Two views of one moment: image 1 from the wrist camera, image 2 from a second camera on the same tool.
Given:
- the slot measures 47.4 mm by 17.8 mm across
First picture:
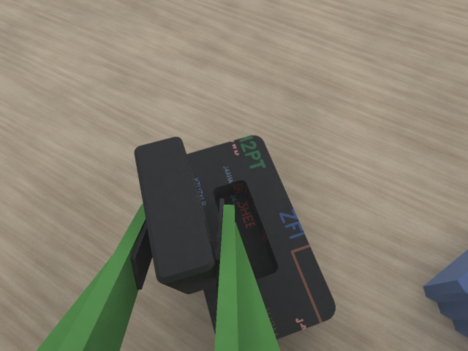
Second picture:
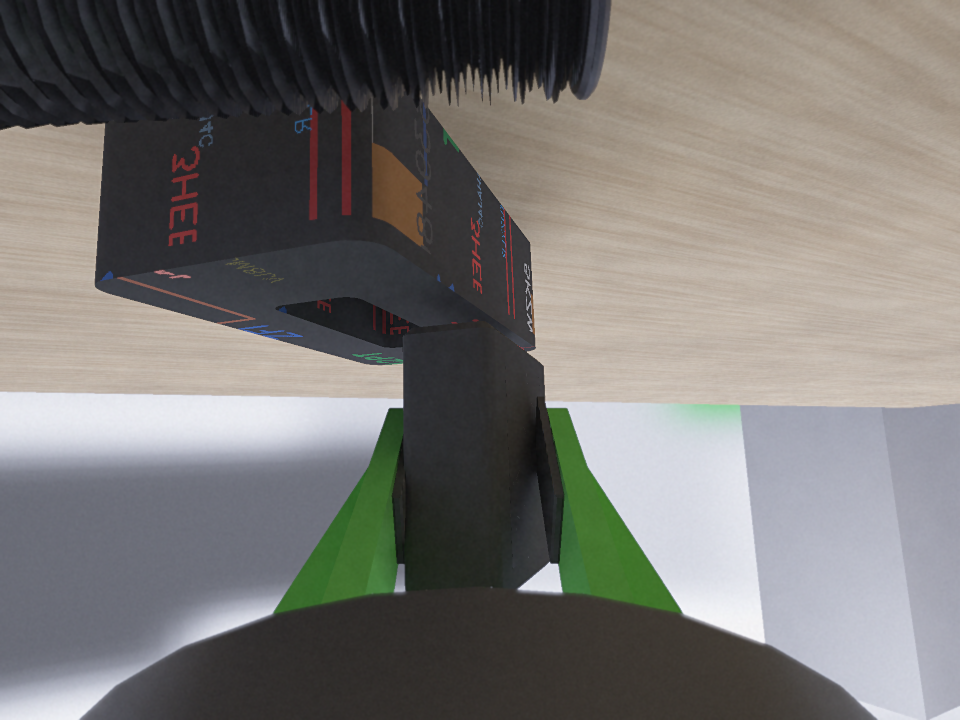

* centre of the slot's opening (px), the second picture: (373,327)
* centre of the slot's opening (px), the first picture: (243,227)
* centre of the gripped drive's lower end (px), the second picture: (483,346)
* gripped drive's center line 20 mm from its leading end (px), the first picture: (183,224)
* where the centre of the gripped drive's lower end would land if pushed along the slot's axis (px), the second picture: (481,316)
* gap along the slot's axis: 6.3 mm
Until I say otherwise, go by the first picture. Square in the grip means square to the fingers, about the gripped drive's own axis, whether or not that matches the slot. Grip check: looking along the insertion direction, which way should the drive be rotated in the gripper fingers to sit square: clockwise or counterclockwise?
Clockwise
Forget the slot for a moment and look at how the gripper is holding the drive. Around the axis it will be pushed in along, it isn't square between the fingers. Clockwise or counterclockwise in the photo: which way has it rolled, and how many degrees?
counterclockwise, 17.3 degrees
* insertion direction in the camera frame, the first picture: [0.03, 0.44, 0.90]
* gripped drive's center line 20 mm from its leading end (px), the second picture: (486,446)
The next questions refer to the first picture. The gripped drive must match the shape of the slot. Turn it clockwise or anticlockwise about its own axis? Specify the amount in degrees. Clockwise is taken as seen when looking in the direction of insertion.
1.5 deg anticlockwise
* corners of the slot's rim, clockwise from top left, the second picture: (267,307), (353,295), (452,341), (387,348)
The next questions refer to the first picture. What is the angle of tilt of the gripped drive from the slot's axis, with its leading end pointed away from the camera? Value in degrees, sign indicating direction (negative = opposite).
+0.6
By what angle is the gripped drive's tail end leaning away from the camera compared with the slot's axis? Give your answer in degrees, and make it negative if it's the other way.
-0.6
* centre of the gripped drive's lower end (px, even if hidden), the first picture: (191,236)
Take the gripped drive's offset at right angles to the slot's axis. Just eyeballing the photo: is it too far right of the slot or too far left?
It's too far left.
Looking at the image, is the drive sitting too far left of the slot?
Yes
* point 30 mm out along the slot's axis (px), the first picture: (243,205)
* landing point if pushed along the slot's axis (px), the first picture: (193,240)
